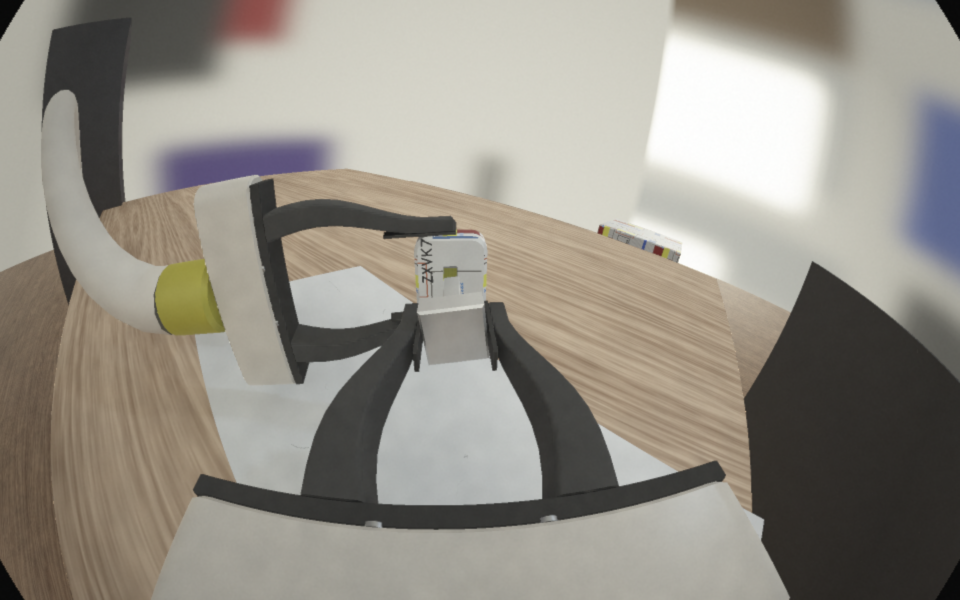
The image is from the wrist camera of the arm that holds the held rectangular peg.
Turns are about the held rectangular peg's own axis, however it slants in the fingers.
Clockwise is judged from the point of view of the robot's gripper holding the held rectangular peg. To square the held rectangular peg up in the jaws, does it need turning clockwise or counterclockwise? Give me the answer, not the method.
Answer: clockwise
